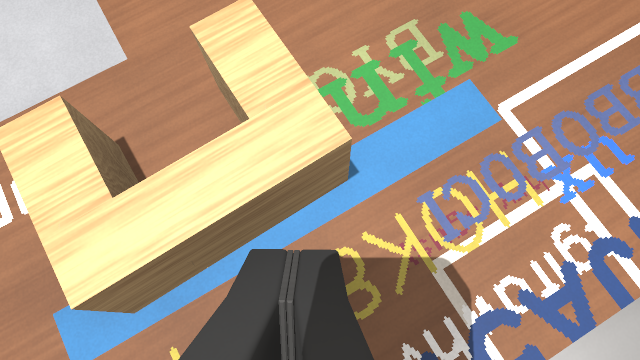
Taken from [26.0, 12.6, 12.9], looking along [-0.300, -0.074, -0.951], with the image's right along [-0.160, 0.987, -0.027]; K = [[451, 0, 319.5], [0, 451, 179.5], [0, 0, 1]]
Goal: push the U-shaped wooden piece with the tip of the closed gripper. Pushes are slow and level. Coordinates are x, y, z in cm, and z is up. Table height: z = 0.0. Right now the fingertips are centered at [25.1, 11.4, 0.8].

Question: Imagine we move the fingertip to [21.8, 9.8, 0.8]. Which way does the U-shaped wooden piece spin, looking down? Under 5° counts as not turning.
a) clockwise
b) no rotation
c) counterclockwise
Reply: c
